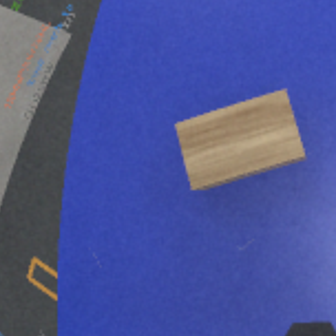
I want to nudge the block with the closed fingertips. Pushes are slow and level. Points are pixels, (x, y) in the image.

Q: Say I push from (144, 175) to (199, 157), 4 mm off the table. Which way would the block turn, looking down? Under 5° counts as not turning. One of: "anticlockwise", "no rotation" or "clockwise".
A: no rotation

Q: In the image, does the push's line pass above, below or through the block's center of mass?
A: Through it

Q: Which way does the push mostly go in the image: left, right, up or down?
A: right
